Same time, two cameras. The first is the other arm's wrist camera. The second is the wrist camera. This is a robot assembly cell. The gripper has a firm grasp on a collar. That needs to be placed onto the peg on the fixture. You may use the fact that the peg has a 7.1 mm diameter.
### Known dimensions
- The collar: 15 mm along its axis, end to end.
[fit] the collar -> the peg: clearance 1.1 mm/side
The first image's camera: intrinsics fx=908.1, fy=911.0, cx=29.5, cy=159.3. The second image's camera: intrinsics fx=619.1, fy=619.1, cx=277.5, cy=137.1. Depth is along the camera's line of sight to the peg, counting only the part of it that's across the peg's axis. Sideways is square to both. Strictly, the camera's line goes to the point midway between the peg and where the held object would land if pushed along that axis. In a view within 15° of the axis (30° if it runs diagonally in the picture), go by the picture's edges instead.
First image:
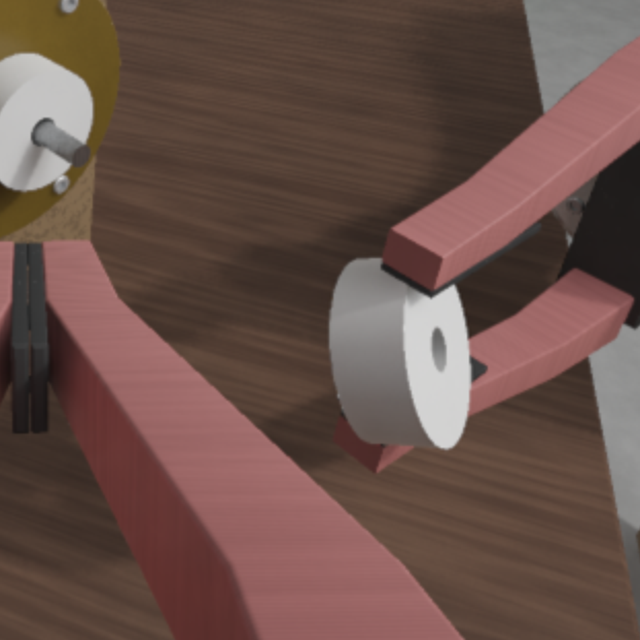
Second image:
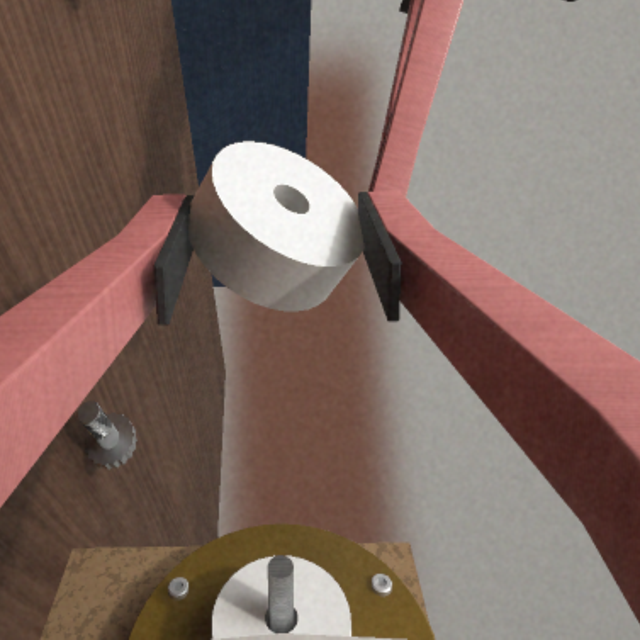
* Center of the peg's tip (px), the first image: [81, 156]
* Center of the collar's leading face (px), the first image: [367, 349]
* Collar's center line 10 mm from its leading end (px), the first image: [414, 349]
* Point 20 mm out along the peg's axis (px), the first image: [129, 187]
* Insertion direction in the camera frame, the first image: [-0.61, -0.42, 0.68]
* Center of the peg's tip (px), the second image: [280, 566]
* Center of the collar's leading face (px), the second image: [262, 243]
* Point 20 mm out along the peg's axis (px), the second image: [279, 505]
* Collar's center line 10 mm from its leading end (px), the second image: [281, 214]
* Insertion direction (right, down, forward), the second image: [0.01, 0.97, 0.23]
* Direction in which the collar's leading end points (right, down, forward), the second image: [-0.46, 0.75, 0.47]
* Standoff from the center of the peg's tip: 94.5 mm
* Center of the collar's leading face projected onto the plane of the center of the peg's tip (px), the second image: [269, 569]
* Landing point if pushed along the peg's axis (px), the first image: [83, 164]
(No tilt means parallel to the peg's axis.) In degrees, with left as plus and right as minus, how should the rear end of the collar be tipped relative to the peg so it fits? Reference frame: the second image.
+27°
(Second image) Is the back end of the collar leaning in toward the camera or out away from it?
toward
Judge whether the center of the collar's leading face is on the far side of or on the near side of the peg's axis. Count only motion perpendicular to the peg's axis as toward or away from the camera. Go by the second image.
Near side
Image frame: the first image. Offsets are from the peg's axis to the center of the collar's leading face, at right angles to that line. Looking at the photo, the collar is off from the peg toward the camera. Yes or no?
No
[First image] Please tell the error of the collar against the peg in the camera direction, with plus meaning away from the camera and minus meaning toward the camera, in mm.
+2.7 mm
